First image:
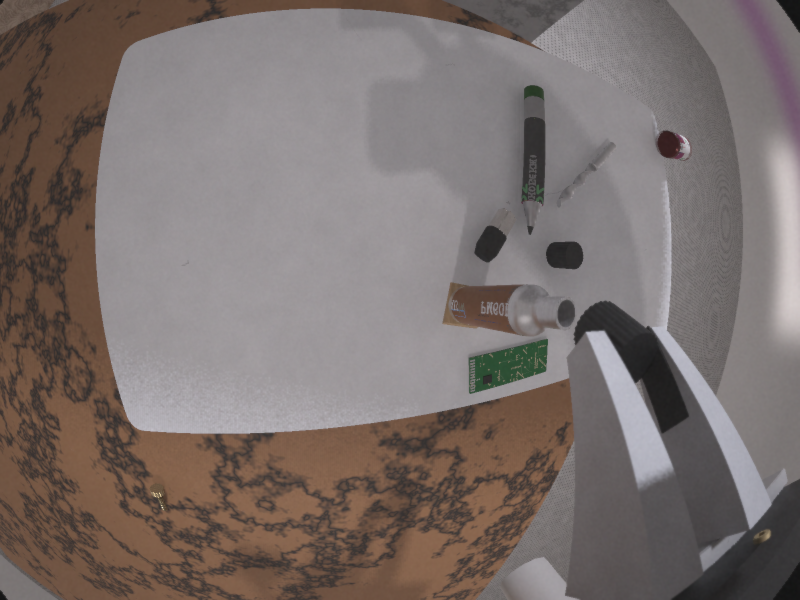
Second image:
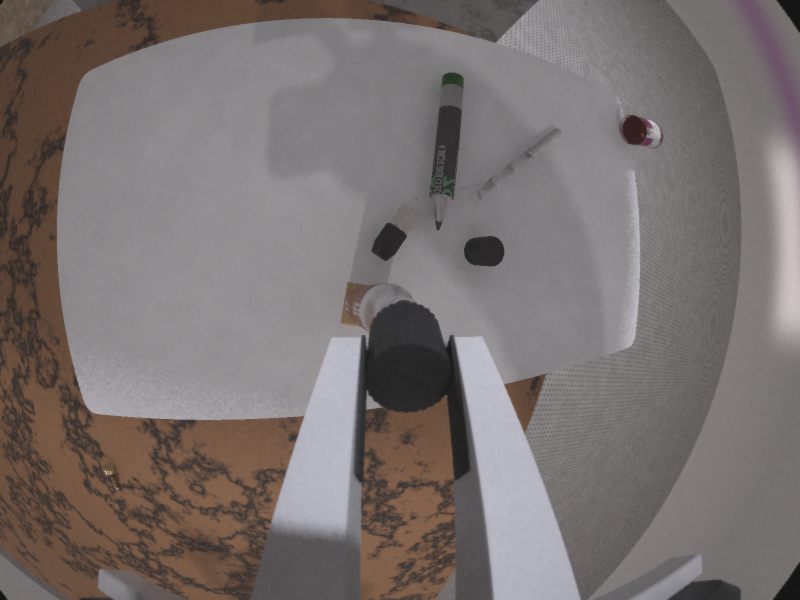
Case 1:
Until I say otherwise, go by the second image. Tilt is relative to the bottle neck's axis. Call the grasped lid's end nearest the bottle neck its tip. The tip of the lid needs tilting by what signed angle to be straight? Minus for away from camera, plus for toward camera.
+5°
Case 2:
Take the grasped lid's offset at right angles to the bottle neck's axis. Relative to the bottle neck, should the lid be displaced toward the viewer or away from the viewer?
Away from the viewer
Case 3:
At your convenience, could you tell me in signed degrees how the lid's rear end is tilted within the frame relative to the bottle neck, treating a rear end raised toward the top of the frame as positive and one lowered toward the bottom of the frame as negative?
-26°
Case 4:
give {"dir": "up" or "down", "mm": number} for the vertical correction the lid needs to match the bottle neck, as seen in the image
{"dir": "up", "mm": 4.9}
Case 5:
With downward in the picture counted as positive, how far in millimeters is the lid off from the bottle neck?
+4.9 mm
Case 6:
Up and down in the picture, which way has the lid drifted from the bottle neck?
Down
